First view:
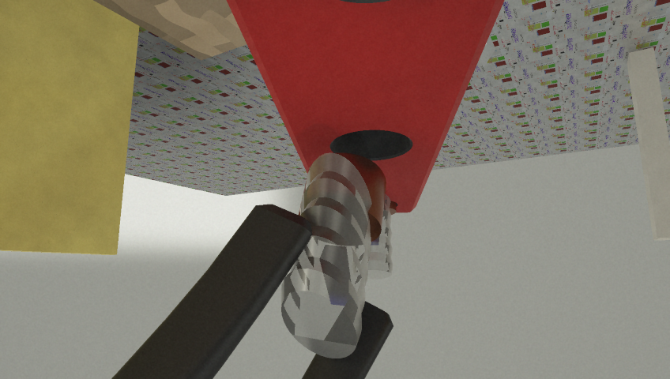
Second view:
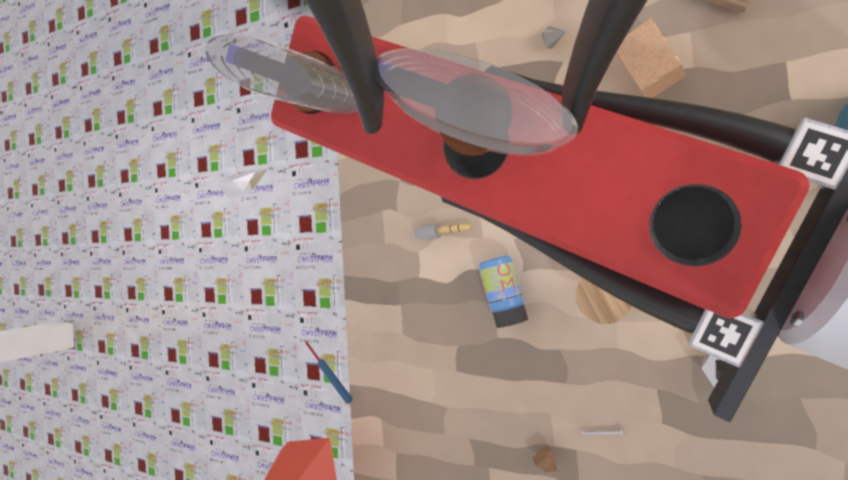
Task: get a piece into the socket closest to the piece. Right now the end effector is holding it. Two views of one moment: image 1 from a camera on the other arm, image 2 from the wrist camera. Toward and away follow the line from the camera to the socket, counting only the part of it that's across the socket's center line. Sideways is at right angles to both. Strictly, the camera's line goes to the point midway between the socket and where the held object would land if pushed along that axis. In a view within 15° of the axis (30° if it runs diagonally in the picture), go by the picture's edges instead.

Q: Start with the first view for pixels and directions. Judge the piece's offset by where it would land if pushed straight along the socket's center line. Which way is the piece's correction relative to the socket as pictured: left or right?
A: Right
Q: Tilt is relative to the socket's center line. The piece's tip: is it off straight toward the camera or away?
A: Away, by 19°.
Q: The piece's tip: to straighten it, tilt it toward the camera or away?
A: Toward, by 19°.
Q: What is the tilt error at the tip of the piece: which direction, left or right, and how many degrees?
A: Right, 7°
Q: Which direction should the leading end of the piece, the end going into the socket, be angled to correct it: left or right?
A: left
